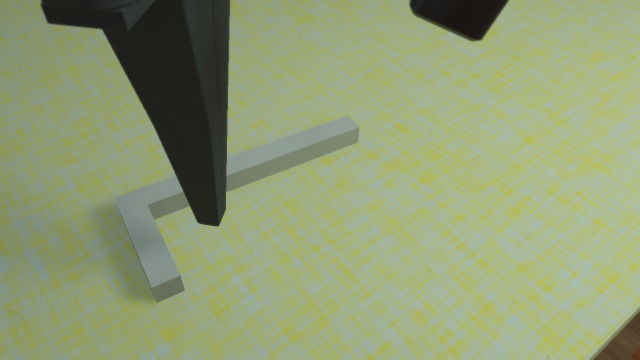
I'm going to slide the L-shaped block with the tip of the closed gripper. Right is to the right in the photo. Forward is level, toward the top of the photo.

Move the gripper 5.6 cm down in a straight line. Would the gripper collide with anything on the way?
Yes
